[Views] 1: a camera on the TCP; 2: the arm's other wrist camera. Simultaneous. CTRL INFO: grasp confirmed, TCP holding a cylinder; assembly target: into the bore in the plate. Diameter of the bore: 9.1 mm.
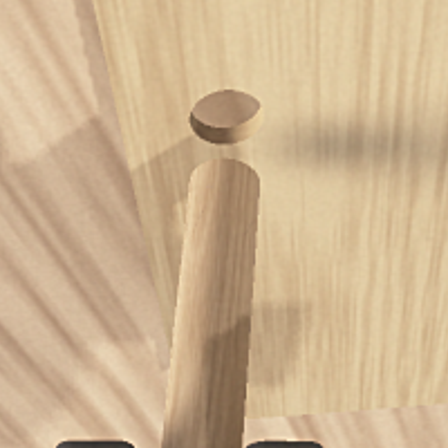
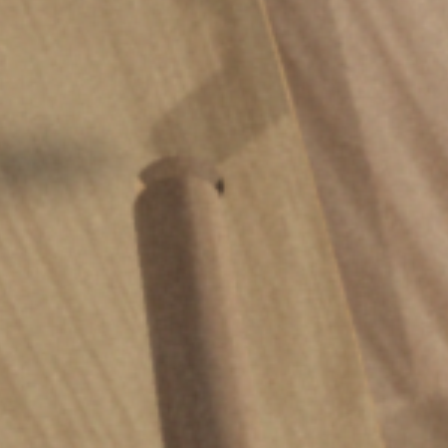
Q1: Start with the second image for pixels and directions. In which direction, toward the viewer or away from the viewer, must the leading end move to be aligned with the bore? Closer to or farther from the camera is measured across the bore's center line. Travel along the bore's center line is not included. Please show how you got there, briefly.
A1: The second image: leading end at (176,206), bore at (179,187)
The first image: leading end at (225,183), bore at (226,118)
Let g be the gap along the axis, d the offset away from the second image's camera, and s the offset to the right in the second image
s ≈ -0.3 mm
In the second image it looks 1.9 mm out along the axis: 0.71 g + 0.7 d = 1.9
In the first image it looks 7.7 mm out along the axis: 0.71 g - 0.69 d - 0.16 s = 7.7
Solving: g = 6.8 mm, d = -4.1 mm
Answer: Away
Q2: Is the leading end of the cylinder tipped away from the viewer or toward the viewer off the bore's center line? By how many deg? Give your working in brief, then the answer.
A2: If it were straight, the cylinder would be seen about 46° from end-on
It's seen about 47° from end-on
Its rear end leans 47 - 46 = 1° away from the viewer, so its leading end points toward the viewer
Answer: 1 degree toward
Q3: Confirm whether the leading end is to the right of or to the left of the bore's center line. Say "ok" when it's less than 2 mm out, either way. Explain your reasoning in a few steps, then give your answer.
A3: Leading end at (176,206), bore at (179,187)
Gap along the axis ≈ 6.8 mm
Pushed straight in, it lands at (176,158)
Its miss has a component of 2.6 px to the left
Scale that way ≈ 9.95 px/mm
Offset = 2.6 / 9.95 = 0.3 mm
Answer: ok
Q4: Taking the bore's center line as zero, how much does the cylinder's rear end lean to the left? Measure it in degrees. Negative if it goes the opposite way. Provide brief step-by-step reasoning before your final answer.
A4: Leading end at (176,206)
20 mm back along its center line: (201,371)
If it were straight, that would be at (176,371)
The difference has a component of 25.3 px to the right
At about 11.31 px/mm, that's 25.3 / 11.31 = 2.2 mm
Its rear end leans asin(2.2 / 20) = 6° that way, so its leading end points to the left
Answer: -6
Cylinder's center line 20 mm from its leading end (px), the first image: (213,314)
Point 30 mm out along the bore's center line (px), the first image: (238,319)
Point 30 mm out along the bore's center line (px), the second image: (179,429)
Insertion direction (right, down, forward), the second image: [0.00, -0.85, 0.53]
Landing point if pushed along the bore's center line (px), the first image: (222,142)
